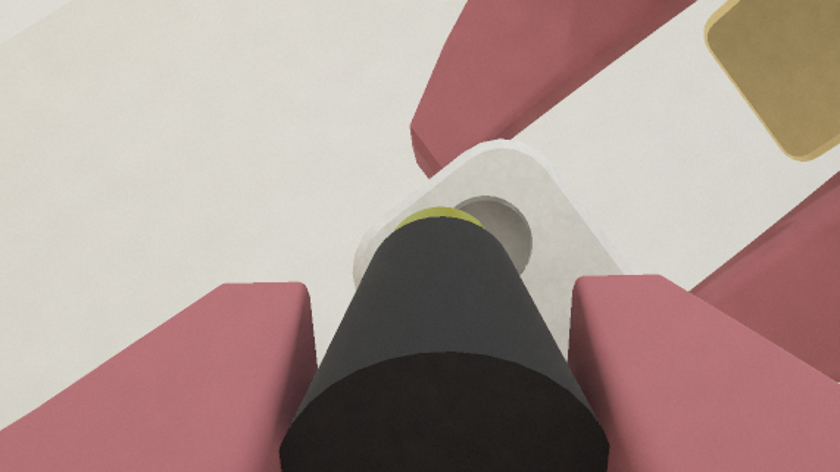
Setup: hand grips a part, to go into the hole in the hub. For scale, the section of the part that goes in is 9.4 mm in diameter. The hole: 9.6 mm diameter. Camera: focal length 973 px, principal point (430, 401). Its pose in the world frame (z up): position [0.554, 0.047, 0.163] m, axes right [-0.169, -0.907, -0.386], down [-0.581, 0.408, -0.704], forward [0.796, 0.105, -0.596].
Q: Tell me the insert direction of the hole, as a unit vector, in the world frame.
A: [0.85, 0.00, -0.53]
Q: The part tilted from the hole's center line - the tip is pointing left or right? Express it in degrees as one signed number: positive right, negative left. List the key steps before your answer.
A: Tip at (440, 254)
20 mm back along its center line: (442, 383)
If it were straight, that would be at (424, 244)
The difference has a component of 16.1 px right
At about 14.45 px/mm, that's 16.1 / 14.45 = 1.1 mm
Its rear end leans asin(1.1 / 20) = 3° that way, so its tip points left
Final answer: -3
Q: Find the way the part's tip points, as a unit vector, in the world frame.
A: [0.99, -0.15, -0.07]
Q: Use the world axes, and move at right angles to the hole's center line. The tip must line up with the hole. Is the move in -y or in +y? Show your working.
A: Move right ≈ 3.8 mm, along [-0.22, -0.91, -0.35]
Move down in the image ≈ -1.4 mm, along [-0.48, 0.42, -0.77]
y: 3.8 × -0.91 + -1.4 × 0.42 = -4.0 mm
Final answer: -y
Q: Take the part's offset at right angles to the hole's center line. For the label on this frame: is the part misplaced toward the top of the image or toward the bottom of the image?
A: Bottom
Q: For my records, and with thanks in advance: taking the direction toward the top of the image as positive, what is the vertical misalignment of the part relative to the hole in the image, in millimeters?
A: -1.4 mm
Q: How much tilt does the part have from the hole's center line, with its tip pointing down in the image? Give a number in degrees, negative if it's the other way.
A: -29
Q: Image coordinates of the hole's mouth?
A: (484, 244)
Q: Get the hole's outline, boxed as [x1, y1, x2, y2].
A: [437, 195, 532, 291]
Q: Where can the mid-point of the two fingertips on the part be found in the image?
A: (441, 346)
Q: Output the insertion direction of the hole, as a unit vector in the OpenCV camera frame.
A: [0.06, -0.12, 0.99]
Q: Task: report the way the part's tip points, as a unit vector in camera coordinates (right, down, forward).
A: [0.00, -0.58, 0.81]
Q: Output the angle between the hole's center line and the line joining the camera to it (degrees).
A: 3 deg
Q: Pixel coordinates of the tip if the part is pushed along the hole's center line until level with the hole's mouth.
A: (447, 258)
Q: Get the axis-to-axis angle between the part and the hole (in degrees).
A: 29 deg
